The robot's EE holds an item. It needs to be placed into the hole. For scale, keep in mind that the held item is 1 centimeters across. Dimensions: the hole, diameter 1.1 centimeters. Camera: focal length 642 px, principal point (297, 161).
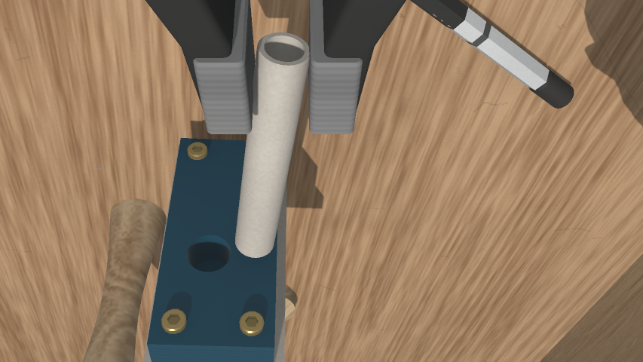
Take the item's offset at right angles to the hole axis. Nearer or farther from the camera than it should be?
farther
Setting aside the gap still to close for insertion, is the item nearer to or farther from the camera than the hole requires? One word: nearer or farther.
farther
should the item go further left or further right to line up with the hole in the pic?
further left
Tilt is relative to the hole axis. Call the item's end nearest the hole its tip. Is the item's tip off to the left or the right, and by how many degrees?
The left, 4°
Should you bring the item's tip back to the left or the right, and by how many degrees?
The right, 4°
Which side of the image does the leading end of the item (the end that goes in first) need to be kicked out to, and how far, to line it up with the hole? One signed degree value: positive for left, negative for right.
-4°
